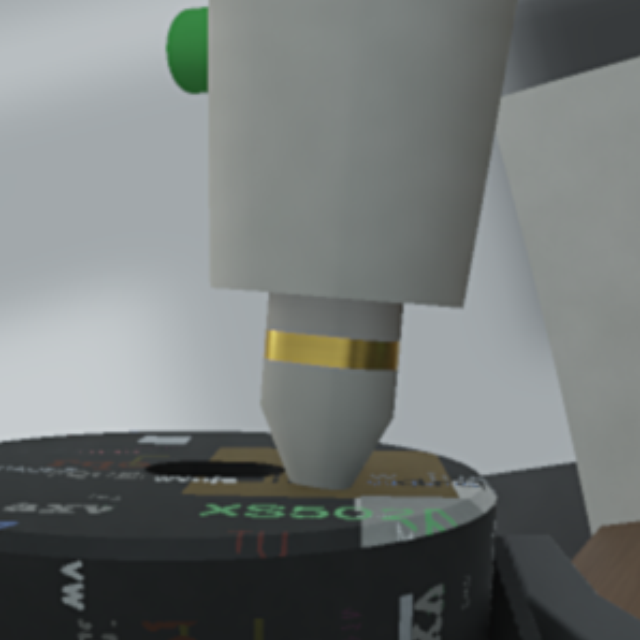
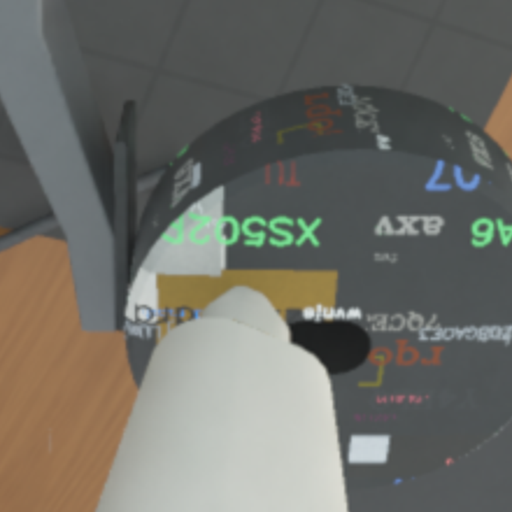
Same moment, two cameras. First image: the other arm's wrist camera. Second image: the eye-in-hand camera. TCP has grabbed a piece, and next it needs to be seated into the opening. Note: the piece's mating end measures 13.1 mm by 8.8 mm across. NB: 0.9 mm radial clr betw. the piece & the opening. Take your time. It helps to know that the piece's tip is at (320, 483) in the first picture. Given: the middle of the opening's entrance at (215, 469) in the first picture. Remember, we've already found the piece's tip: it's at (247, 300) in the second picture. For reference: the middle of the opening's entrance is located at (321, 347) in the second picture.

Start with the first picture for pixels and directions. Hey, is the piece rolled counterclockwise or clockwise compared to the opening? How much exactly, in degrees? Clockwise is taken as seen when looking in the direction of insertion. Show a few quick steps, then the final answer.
Across its tip, its midline runs from (292, 478) to (348, 488)
Matched to the opening, that would run from (288, 480) to (352, 486)
So it's rolled about 25° clockwise
Final answer: clockwise, 25 degrees
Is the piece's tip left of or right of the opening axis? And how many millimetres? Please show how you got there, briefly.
Tip at (320, 483), opening at (215, 469)
Gap along the axis ≈ 0.3 mm
Pushed straight in, it lands at (320, 487)
Its miss has a component of 105.2 px right
Scale that way ≈ 10.01 px/mm
Offset = 105.2 / 10.01 = 10.5 mm
Final answer: right, 10.5 mm
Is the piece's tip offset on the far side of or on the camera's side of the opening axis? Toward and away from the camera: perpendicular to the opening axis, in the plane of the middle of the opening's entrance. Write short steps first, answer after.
The first picture: tip at (320, 483), opening at (215, 469)
The second picture: tip at (247, 300), opening at (321, 347)
Let g be the gap along the axis, d the offset away from the first picture's camera, and s the offset to the right in the first picture
s ≈ 10.5 mm
In the first picture it looks -1.4 mm out along the axis: 0.99 g + 0.16 d - 0.01 s = -1.4
In the second picture it looks -7.9 mm out along the axis: 0.64 g + 0.76 d - 0.05 s = -7.9
Solving: g = 0.3 mm, d = -10.0 mm
Final answer: camera's side
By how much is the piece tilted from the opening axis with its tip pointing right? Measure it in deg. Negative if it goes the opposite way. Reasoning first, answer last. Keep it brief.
Tip at (320, 483)
30 mm back along its center line: (346, 167)
If it were straight, that would be at (325, 166)
The difference has a component of 20.4 px right
At about 10.71 px/mm, that's 20.4 / 10.71 = 1.9 mm
Its rear end leans asin(1.9 / 30) = 4° that way, so its tip points left
Final answer: -4
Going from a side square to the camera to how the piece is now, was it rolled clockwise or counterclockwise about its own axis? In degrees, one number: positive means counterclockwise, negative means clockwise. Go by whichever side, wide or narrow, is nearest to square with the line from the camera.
-26
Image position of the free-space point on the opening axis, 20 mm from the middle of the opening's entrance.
(216, 276)
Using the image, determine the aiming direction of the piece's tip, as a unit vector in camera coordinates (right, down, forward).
[-0.08, 0.98, 0.17]
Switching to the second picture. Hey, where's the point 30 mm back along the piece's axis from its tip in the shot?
(232, 445)
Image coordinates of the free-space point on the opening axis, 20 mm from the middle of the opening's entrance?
(329, 441)
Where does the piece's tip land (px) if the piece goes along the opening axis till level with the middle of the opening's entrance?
(247, 298)
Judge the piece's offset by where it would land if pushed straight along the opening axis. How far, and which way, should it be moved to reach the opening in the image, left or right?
10.4 mm right
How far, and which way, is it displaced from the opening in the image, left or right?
10.4 mm left
